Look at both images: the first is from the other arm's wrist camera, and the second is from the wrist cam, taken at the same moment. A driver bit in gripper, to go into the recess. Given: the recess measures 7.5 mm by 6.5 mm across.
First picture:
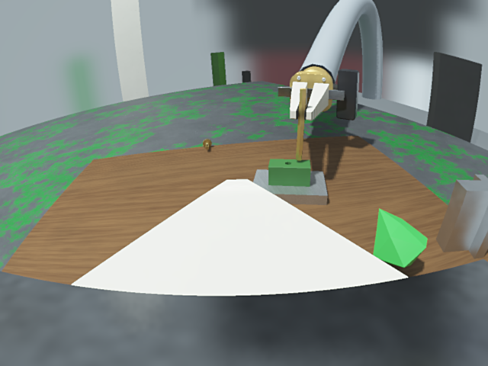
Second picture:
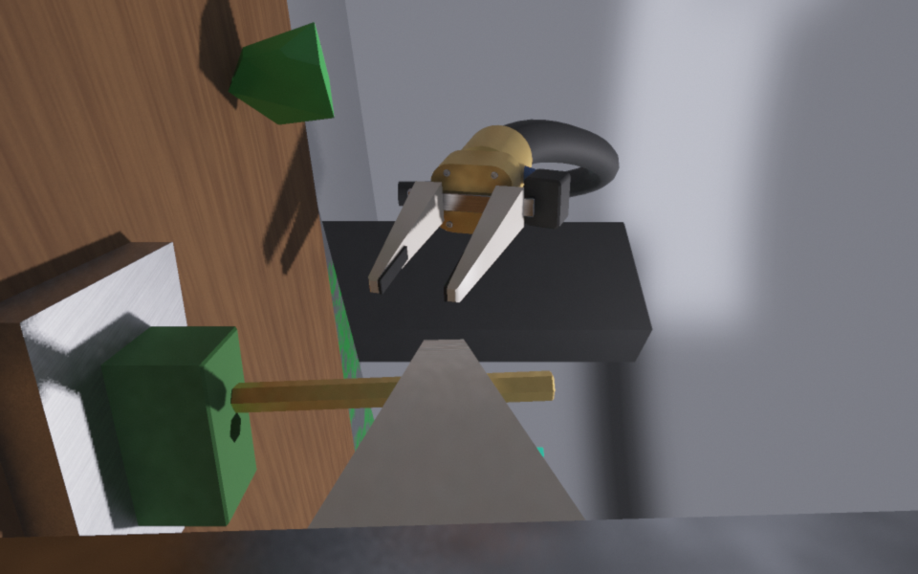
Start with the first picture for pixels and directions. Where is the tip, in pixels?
(298, 159)
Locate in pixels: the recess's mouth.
(288, 163)
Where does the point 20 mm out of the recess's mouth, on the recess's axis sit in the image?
(288, 144)
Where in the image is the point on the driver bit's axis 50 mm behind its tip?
(301, 112)
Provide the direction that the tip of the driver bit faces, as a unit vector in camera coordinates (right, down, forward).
[0.01, 0.88, 0.47]
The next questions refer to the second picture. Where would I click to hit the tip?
(235, 397)
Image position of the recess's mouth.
(235, 427)
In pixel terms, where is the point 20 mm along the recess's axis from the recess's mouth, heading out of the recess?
(317, 427)
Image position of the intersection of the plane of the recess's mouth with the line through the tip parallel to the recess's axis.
(223, 397)
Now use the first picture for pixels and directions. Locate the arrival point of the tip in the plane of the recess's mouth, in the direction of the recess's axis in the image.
(298, 162)
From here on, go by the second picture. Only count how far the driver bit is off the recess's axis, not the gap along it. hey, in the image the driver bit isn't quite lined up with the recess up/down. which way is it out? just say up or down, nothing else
up
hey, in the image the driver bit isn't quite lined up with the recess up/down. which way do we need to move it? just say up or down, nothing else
down
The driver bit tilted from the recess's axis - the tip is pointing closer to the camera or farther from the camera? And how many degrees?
Farther, 1°
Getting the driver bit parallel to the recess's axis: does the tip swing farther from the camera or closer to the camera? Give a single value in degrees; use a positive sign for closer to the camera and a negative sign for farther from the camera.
1
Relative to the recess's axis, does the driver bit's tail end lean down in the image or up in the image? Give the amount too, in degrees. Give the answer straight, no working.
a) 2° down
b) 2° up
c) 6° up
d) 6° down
b
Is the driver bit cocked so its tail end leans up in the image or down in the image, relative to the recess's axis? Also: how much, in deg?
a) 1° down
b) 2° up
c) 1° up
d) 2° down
b
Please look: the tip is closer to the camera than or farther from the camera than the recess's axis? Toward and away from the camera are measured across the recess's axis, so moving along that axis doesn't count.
Closer
